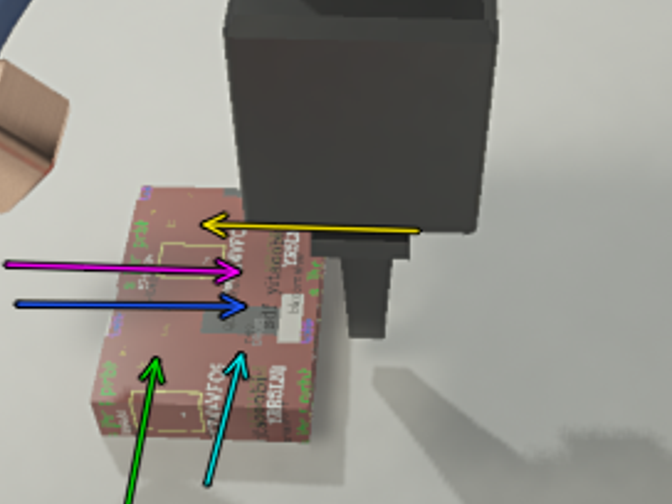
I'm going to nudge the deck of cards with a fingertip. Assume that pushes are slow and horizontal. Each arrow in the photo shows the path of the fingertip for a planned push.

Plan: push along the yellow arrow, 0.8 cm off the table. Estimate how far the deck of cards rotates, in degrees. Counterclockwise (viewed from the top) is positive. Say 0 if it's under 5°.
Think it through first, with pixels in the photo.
The push goes from (417, 231) to (204, 224).
In the photo, it goes mostly left.
The center of mass is at (219, 306).
The push's line passes above the center of mass.
Pushing left, above the center of mass, turns it counterclockwise.
Answer: 39
